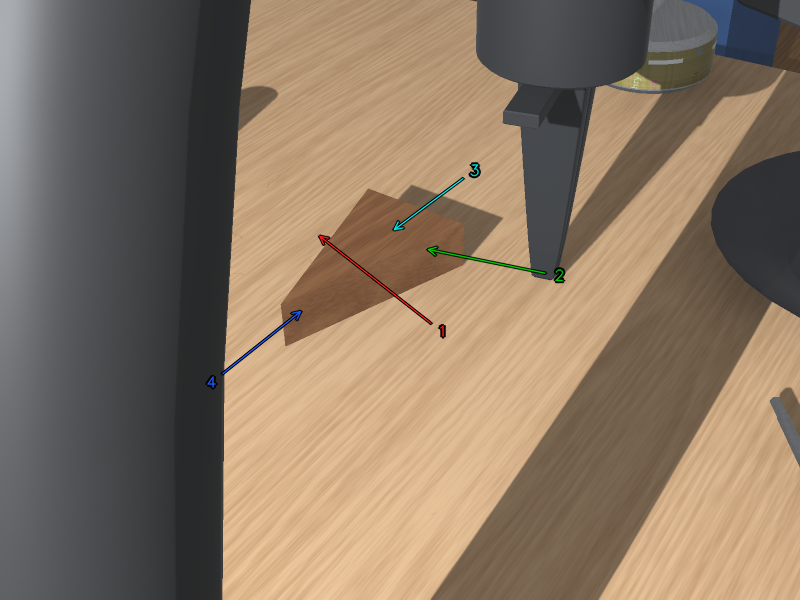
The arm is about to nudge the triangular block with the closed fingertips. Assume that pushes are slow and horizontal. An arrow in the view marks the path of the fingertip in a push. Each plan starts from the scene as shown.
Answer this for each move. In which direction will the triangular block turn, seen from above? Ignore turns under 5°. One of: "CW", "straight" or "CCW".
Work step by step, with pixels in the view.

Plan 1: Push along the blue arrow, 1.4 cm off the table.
Center of mass: [374, 256]
Path: [222, 373] to [300, 311]
The line of the push goes through the center of mass.
That leaves almost no lever to turn it.
Answer: straight

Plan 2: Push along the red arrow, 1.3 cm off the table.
Center of mass: [374, 256]
Path: [431, 323] to [319, 236]
Looking along the push, its line passes 1.1 cm left of the center of mass.
Pushing on the left turns it clockwise.
Answer: CW
